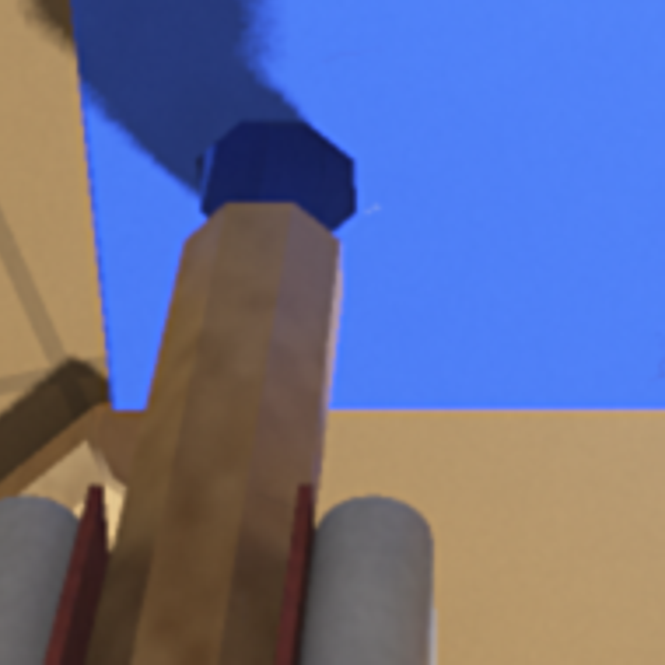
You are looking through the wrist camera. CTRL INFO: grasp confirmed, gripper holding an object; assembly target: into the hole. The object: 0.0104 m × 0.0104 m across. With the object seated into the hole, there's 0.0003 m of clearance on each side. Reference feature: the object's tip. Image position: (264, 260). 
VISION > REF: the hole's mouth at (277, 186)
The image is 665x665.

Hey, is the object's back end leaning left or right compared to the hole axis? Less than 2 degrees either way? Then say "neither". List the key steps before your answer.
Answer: Tip at (264, 260)
30 mm back along its center line: (199, 634)
If it were straight, that would be at (197, 635)
The difference has a component of 1.1 px right
At about 18.76 px/mm, that's 1.1 / 18.76 = 0.1 mm
Its back end leans asin(0.1 / 30) = 0° that way
=> neither
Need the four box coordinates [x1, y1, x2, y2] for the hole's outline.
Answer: [197, 121, 356, 250]
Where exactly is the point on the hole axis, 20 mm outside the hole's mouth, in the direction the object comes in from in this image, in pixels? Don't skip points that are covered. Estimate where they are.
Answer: (240, 393)
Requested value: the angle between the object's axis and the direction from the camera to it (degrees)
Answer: 40 degrees
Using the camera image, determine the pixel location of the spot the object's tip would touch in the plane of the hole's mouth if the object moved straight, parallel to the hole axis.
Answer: (277, 186)
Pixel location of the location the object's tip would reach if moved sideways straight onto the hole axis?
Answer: (263, 260)
